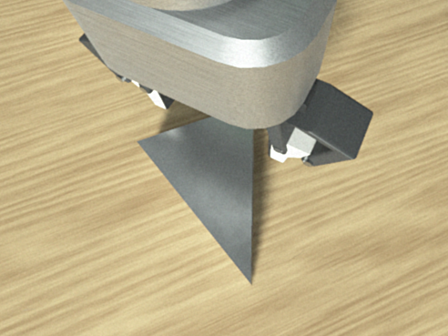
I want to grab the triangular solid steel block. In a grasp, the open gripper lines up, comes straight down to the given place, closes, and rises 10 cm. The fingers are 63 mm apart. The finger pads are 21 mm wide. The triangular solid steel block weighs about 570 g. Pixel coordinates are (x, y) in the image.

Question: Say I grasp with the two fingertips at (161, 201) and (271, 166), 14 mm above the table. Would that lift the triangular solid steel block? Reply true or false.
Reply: true
